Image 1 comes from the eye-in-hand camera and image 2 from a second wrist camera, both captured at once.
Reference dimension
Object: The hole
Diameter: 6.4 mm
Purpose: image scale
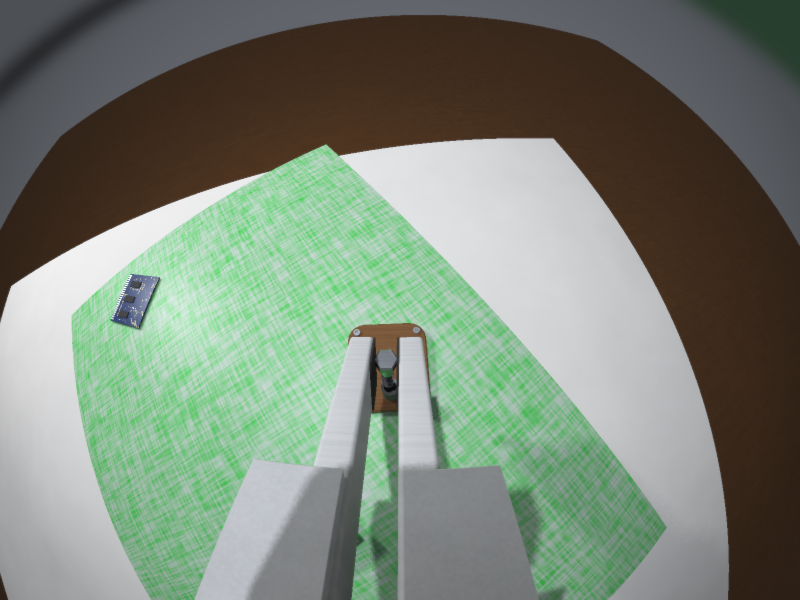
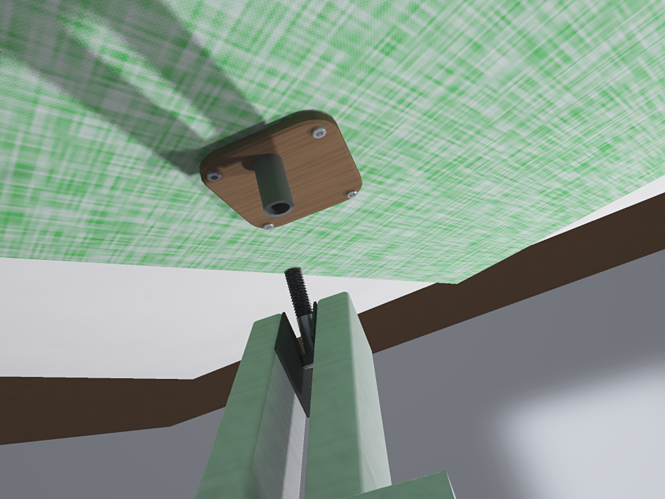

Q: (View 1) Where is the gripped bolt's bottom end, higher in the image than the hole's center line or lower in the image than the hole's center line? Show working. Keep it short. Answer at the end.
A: Tip at [388, 382], hole at [390, 386]
Gap along the axis ≈ 20.9 mm
Pushed straight in, it lands at [389, 391]
Its miss has a component of 5.0 px down in the image
Scale that way ≈ 1.96 px/mm
Offset = 5.0 / 1.96 = 2.6 mm
=> lower
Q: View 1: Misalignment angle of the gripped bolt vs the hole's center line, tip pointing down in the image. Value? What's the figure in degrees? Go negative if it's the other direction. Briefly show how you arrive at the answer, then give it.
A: Tip at [388, 382]
20 mm back along its center line: [386, 365]
If it were straight, that would be at [386, 371]
The difference has a component of 5.7 px up in the image
At about 2.58 px/mm, that's 5.7 / 2.58 = 2.2 mm
Its rear end leans asin(2.2 / 20) = 6° that way, so its tip points down in the image
=> 6
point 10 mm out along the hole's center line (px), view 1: [389, 382]
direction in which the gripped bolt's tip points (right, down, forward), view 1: [0.00, 0.55, 0.83]
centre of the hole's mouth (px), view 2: [279, 208]
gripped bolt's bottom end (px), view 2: [292, 269]
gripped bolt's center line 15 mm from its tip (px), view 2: [306, 322]
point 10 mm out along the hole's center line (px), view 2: [286, 238]
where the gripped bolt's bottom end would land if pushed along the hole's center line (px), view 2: [276, 205]
